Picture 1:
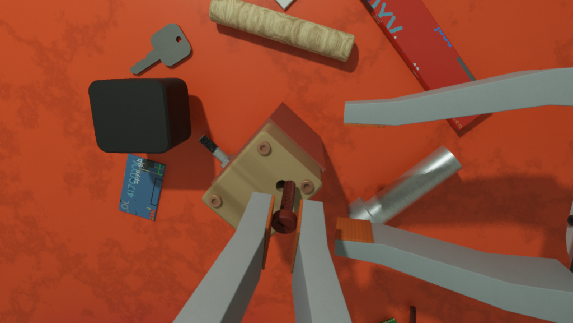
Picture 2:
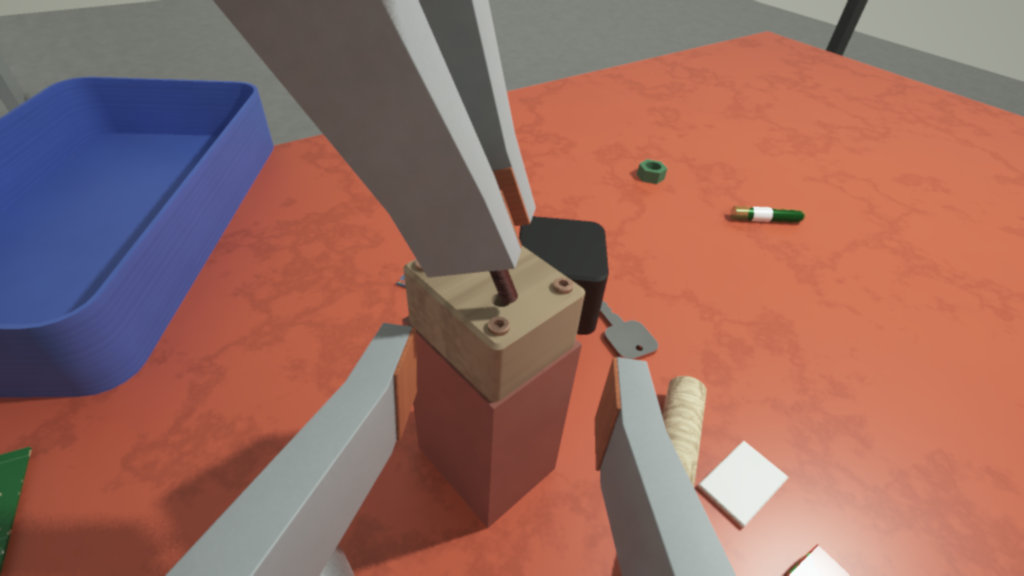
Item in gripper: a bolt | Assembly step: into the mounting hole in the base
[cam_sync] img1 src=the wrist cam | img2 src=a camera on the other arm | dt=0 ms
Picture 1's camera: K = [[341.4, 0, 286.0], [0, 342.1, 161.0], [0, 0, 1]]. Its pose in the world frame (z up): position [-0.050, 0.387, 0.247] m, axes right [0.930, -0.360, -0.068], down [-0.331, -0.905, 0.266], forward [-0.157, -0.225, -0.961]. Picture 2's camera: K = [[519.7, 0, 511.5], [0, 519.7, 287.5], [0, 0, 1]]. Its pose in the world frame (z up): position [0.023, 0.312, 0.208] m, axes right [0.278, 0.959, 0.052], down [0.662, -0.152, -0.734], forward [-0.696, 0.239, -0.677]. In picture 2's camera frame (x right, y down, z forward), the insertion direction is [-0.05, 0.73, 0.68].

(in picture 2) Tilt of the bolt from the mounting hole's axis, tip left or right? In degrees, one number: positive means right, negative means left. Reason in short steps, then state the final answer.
Tip at [509, 298]
10 mm back along its center line: [498, 270]
If it were straight, that would be at [511, 270]
The difference has a component of 13.4 px left
At about 3.85 px/mm, that's 13.4 / 3.85 = 3.5 mm
Its tail end leans asin(3.5 / 10) = 20° that way, so its tip points right
So: 20

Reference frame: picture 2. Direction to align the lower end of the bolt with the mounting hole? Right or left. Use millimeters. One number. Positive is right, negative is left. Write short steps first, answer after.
Tip at [509, 298], mounting hole at [501, 300]
Gap along the axis ≈ 4.5 mm
Pushed straight in, it lands at [509, 310]
Its miss has a component of 8.3 px right
Scale that way ≈ 3.56 px/mm
Offset = 8.3 / 3.56 = 2.3 mm
So: -2.3

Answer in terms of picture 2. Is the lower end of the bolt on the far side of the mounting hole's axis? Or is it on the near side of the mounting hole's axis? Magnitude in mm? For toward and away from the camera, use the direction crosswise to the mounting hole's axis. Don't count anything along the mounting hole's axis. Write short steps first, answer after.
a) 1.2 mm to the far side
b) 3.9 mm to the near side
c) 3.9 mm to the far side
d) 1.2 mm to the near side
Picture 2: tip at [509, 298], mounting hole at [501, 300]
Picture 1: tip at [290, 184], mounting hole at [282, 186]
Let g be the gap along the axis, d the offset away from picture 2's camera, and s the offset to the right in picture 2
s ≈ 2.3 mm
In picture 2 it looks 0.6 mm out along the axis: 0.72 g + 0.69 d - 0.01 s = 0.6
In picture 1 it looks 3.1 mm across the axis (right is positive): -0.96 d - 0.27 s = 3.1
Solving: g = 4.6 mm, d = -3.9 mm
So: b

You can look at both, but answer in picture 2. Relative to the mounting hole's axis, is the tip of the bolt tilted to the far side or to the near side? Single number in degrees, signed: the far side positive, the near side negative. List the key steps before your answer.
Tip at [509, 298]
10 mm back along its center line: [498, 270]
If it were straight, that would be at [511, 270]
The difference has a component of 1.5 px to the far side
At about 2.51 px/mm, that's 1.5 / 2.51 = 0.6 mm
Its tail end leans asin(0.6 / 10) = 3° that way, so its tip points to the near side
So: -3
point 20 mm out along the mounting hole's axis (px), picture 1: [278, 203]
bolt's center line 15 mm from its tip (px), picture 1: [286, 209]
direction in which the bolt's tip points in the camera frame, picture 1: [0.11, -0.59, 0.80]
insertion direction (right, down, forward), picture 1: [0.07, -0.27, 0.96]
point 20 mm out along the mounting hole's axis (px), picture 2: [504, 244]
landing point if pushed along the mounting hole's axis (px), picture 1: [290, 180]
